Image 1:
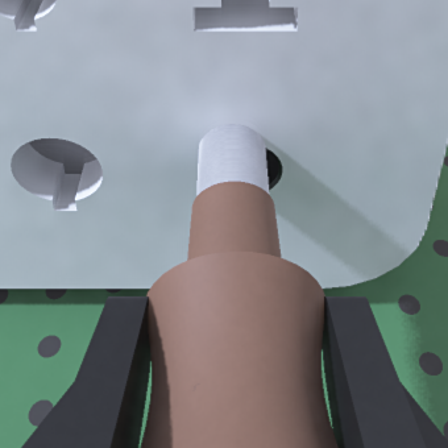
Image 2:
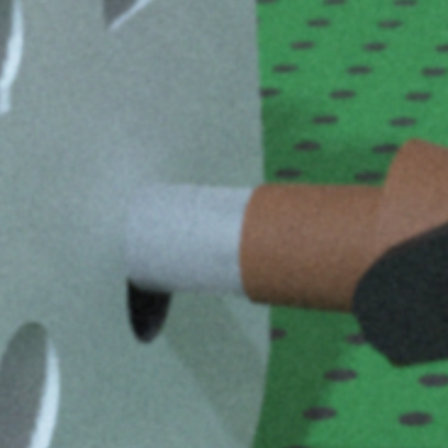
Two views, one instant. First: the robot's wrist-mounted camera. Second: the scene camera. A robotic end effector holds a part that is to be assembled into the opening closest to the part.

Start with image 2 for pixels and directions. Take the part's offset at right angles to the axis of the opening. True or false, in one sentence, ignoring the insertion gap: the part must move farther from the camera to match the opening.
True, it must move farther from the camera.
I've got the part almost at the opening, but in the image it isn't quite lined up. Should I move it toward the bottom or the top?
bottom
